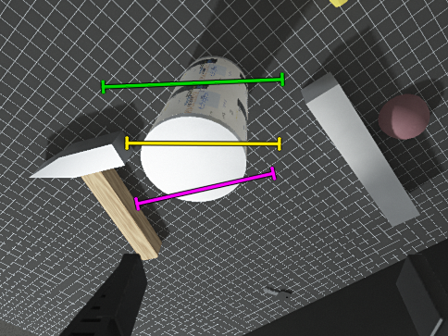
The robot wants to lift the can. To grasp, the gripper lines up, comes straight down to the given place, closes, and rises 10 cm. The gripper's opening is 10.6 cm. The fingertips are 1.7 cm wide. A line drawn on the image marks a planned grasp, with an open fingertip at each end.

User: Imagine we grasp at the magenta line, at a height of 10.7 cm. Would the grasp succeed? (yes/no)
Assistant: no
